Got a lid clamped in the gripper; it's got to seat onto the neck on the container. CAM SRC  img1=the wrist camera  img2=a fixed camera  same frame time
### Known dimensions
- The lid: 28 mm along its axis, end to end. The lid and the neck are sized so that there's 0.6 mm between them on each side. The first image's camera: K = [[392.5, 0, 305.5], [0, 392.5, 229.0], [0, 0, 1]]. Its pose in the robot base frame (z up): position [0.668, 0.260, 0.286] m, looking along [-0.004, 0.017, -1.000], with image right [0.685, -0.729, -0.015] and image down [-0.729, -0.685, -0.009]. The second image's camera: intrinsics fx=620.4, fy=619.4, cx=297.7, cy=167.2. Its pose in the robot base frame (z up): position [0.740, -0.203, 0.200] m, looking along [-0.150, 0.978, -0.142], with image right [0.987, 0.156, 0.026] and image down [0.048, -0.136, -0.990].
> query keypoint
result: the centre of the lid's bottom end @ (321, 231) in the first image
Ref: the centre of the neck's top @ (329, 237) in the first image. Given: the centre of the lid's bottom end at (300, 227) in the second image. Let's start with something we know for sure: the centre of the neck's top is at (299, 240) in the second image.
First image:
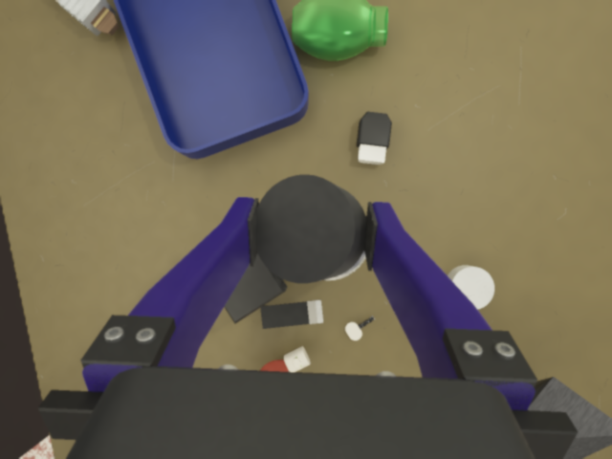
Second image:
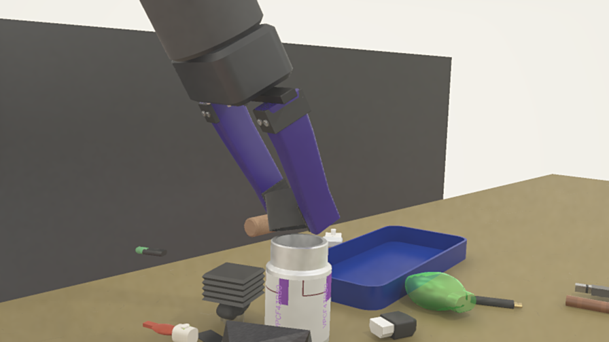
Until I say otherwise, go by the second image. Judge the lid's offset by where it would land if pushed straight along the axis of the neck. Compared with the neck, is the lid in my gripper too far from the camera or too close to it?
It's too far from the camera.
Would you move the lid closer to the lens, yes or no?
Yes
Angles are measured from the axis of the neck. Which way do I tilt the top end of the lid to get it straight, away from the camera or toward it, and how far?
Toward the camera, 17 degrees
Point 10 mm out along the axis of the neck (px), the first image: (330, 238)
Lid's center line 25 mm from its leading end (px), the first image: (303, 229)
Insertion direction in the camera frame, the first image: [0.02, 0.01, 1.00]
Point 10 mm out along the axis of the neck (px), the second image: (299, 227)
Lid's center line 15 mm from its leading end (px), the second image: (297, 207)
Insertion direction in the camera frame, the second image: [-0.03, 0.99, 0.14]
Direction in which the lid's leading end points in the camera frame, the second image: [0.13, 0.98, -0.16]
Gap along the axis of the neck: 8.9 mm
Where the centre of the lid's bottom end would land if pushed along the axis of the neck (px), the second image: (299, 238)
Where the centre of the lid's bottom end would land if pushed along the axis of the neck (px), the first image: (320, 231)
